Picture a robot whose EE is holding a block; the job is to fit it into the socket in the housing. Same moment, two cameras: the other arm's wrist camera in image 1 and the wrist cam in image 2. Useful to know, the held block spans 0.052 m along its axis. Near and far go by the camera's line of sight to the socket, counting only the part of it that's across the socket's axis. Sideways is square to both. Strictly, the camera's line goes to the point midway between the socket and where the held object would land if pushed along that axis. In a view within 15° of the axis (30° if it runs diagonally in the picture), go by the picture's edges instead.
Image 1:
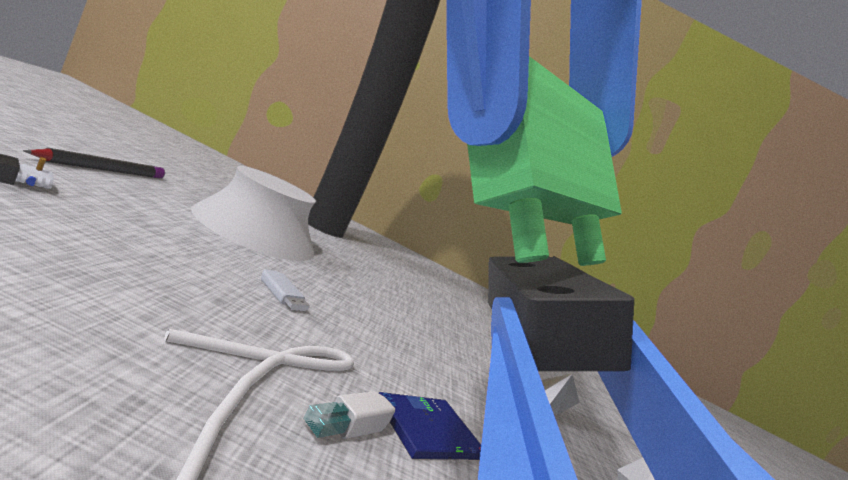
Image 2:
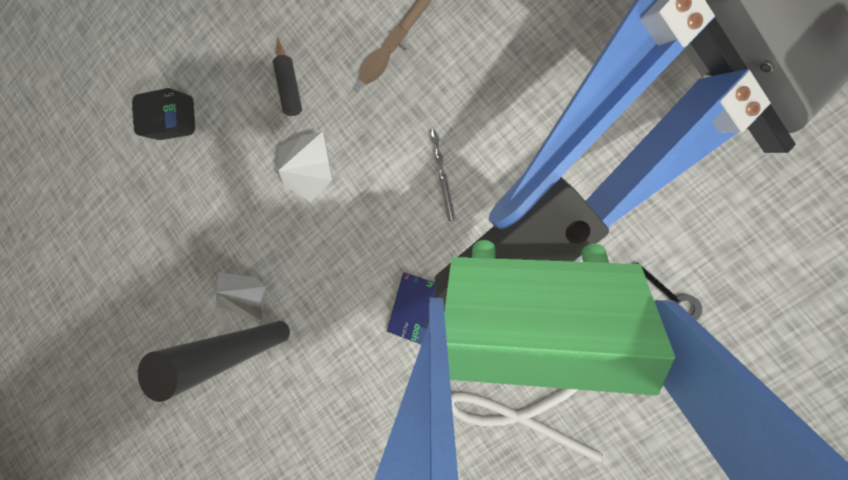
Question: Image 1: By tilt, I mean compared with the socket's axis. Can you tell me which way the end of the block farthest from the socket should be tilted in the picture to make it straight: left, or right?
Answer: Right

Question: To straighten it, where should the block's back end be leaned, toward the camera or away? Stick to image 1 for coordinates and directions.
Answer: It should be leaned toward the camera.

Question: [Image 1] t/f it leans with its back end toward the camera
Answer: false

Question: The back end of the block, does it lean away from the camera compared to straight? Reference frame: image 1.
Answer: Yes

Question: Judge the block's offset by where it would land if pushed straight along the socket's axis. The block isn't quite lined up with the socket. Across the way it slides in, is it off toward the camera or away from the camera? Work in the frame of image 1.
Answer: toward

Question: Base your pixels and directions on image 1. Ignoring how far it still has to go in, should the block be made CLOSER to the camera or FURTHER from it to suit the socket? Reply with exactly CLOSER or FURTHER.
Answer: FURTHER

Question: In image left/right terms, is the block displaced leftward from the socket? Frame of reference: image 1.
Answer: No
